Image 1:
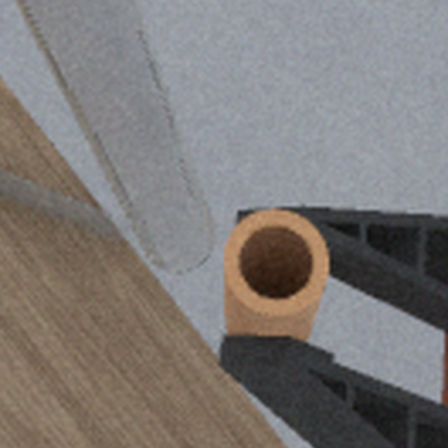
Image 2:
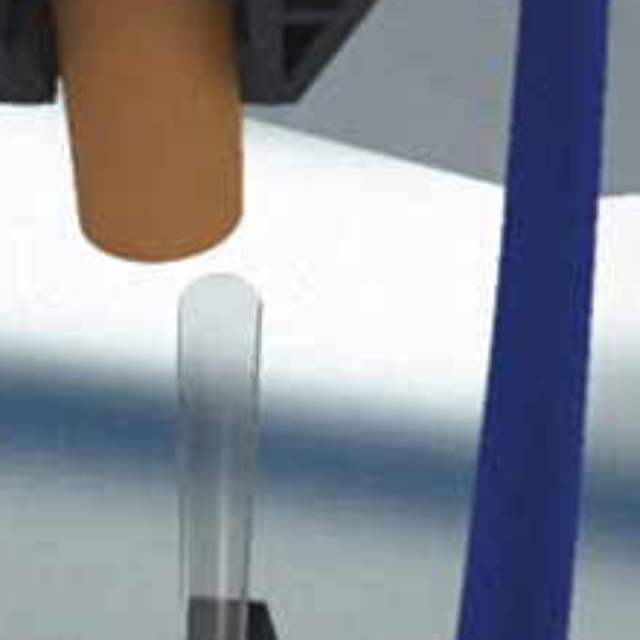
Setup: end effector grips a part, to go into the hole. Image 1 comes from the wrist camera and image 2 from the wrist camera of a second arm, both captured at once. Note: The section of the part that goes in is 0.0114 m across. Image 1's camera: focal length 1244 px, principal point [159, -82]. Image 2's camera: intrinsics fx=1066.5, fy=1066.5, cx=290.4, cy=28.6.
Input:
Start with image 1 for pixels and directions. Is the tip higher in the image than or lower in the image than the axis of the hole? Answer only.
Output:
Lower

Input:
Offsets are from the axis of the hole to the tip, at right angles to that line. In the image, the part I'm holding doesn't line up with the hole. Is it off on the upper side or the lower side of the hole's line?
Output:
lower

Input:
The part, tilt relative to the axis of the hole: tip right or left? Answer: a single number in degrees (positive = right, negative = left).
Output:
5

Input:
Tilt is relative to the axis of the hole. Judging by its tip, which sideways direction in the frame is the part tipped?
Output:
Right

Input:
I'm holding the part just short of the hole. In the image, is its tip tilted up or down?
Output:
Down

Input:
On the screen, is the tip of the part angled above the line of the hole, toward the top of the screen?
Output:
No

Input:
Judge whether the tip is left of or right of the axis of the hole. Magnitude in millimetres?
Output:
Left, 16 mm
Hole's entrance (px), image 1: [276, 261]
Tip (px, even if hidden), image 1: [179, 237]
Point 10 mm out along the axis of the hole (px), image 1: [277, 247]
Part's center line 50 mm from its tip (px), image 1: [124, 107]
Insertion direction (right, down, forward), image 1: [0.05, 0.47, 0.88]
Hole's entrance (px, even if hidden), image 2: [161, 209]
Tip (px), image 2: [220, 301]
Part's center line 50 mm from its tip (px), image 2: [216, 518]
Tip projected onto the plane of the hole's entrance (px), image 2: [213, 132]
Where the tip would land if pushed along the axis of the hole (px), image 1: [185, 276]
